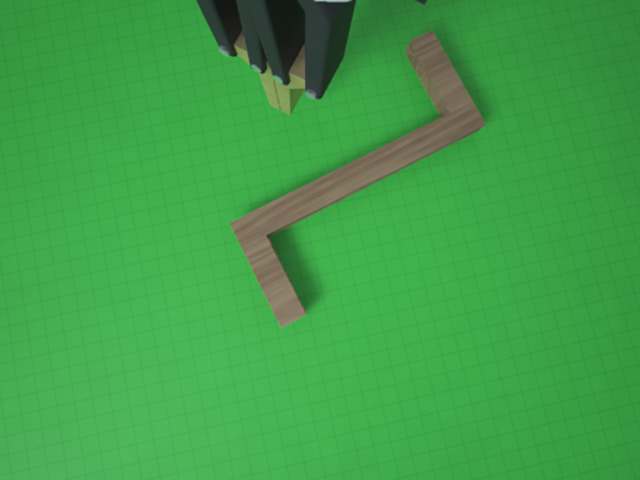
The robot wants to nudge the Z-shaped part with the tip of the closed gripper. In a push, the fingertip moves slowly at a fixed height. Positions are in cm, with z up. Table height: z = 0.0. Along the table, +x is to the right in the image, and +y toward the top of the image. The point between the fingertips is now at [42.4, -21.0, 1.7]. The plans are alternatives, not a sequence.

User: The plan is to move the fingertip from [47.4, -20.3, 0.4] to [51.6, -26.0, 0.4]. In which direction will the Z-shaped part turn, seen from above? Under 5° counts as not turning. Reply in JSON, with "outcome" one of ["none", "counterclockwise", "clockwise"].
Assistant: {"outcome": "clockwise"}

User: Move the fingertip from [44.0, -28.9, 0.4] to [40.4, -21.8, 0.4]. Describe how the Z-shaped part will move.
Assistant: It slides, and turns clockwise by about 40° (seen from above).

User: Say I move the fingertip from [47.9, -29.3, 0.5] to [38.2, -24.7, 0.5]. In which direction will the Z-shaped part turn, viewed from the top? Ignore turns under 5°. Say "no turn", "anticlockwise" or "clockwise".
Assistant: clockwise

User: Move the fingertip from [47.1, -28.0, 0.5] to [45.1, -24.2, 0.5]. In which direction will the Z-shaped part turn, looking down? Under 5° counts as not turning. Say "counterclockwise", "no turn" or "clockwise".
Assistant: clockwise

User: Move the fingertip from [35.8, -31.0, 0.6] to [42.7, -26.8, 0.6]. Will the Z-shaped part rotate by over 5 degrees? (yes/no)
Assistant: no

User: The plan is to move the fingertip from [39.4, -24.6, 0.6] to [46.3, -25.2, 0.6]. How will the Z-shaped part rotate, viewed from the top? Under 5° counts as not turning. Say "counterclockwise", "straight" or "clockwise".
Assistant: counterclockwise

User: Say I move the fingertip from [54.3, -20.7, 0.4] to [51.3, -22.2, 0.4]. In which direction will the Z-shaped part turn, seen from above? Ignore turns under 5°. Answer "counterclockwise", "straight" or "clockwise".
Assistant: straight

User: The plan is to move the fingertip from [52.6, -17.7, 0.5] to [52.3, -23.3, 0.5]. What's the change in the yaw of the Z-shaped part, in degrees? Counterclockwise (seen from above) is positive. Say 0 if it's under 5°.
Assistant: -12
